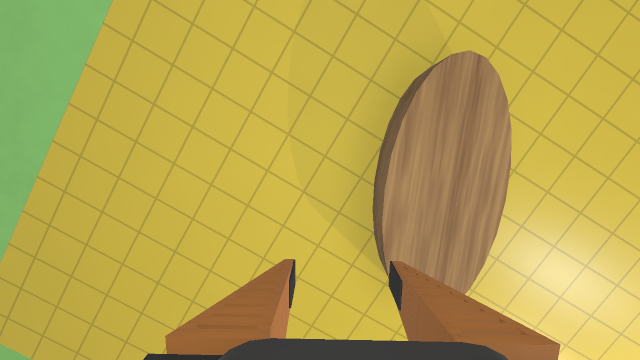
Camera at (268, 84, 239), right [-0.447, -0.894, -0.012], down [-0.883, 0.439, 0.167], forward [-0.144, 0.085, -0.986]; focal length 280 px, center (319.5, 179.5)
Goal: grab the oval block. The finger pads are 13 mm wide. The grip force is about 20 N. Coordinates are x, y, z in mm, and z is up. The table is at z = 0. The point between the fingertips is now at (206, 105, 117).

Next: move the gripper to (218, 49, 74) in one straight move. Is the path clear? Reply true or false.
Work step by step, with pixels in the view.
Path of the gripper's tip: (342, 272) to (414, 182)
Height above the table: 117 mm to 74 mm
Nothing is in the way.
Answer: true
